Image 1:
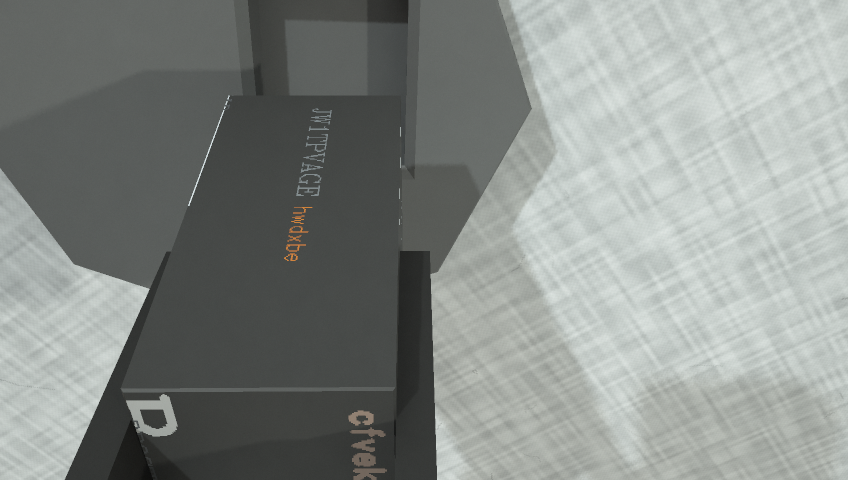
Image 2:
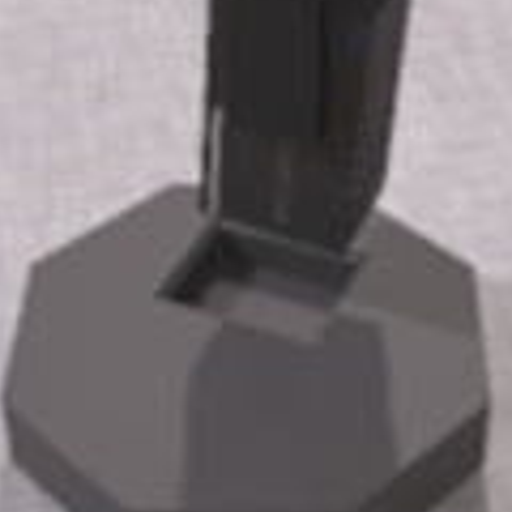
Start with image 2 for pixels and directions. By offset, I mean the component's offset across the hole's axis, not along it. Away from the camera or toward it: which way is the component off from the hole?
toward

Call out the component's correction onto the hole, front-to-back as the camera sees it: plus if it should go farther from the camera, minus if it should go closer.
+2.3 mm

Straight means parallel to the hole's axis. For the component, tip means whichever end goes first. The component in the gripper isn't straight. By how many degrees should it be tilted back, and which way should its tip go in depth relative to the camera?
2°, tip toward the camera

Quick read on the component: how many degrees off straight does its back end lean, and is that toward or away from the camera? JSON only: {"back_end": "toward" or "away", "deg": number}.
{"back_end": "toward", "deg": 2}

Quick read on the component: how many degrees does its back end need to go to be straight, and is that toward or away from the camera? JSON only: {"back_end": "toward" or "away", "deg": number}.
{"back_end": "away", "deg": 2}

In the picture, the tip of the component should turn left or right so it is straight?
right

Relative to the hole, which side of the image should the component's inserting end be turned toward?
Right

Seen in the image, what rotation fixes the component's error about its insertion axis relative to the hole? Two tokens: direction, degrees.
clockwise 2

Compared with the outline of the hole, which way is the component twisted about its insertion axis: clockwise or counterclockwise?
It's twisted counterclockwise.

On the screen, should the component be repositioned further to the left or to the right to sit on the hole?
It should be repositioned further to the left.

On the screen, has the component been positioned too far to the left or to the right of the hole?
It has been positioned too far to the right.

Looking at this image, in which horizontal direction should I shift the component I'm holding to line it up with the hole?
To the left.
